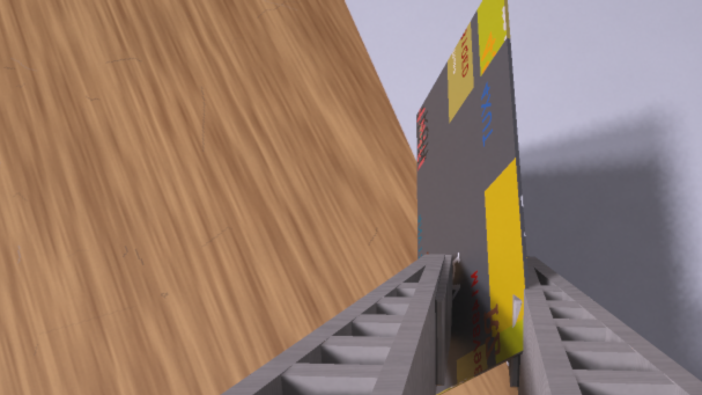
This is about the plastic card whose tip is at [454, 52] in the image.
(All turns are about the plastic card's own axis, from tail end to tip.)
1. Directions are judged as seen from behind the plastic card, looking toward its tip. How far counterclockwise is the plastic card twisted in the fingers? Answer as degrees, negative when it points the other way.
-25.4

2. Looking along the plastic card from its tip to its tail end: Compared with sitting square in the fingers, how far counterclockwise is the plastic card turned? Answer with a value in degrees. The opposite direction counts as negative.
25.4

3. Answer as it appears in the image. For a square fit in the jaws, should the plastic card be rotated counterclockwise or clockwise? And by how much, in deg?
Counterclockwise, 25.4°
